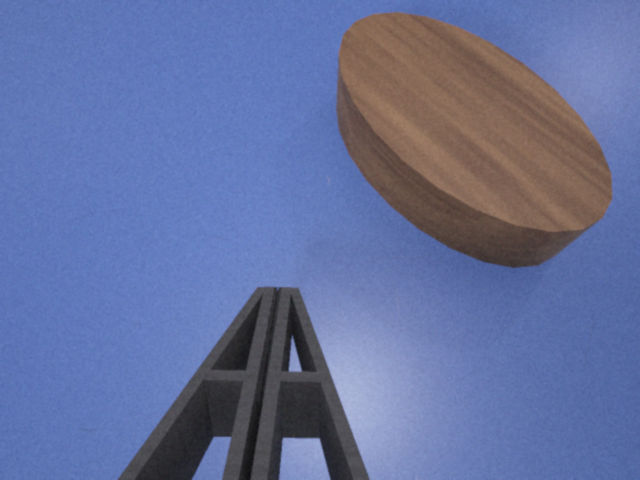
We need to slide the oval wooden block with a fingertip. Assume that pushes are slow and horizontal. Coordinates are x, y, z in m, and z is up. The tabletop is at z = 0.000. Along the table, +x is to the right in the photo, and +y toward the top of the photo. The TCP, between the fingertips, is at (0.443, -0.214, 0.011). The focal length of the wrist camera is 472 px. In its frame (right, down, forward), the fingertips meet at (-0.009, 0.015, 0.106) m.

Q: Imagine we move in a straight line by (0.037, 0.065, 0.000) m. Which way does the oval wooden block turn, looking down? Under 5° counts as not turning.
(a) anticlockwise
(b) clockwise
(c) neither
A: b

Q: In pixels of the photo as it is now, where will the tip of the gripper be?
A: (420, 80)

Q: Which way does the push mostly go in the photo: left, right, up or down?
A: up

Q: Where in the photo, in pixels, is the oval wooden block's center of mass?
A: (454, 137)
